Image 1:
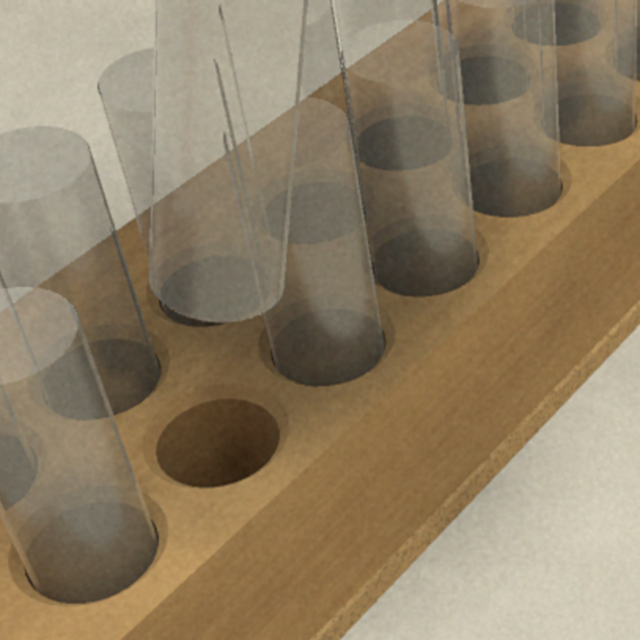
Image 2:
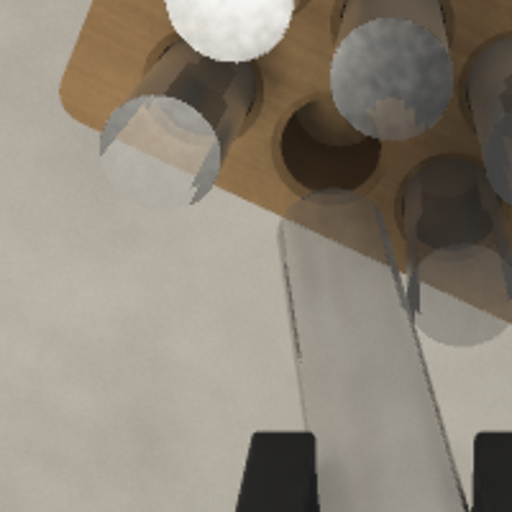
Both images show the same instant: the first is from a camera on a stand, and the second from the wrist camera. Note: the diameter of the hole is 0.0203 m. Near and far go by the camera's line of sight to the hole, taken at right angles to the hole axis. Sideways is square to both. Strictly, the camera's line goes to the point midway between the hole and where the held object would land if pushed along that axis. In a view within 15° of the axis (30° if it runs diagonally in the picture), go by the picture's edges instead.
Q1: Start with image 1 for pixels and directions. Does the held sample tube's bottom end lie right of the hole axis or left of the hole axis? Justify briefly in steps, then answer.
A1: Tip at (217, 288), hole at (216, 434)
Gap along the axis ≈ 30.6 mm
Pushed straight in, it lands at (253, 429)
Its miss has a component of 37.7 px right
Scale that way ≈ 6.24 px/mm
Offset = 37.7 / 6.24 = 6.0 mm
Answer: Right
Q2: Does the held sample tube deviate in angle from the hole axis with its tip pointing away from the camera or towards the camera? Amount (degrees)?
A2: Towards, 3°
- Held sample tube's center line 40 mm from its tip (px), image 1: (230, 39)
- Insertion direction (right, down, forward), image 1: [0.01, 0.70, 0.72]
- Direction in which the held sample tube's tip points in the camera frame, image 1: [-0.20, 0.78, 0.60]
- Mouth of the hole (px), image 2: (330, 149)
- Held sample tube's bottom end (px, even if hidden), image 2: (331, 233)
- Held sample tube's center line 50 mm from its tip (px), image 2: (371, 420)
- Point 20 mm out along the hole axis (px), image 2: (324, 182)
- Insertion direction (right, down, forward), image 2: [-0.01, -0.40, 0.91]
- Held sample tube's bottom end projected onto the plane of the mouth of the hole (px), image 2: (339, 178)
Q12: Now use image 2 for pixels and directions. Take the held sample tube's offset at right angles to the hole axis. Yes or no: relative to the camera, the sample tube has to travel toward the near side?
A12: Yes
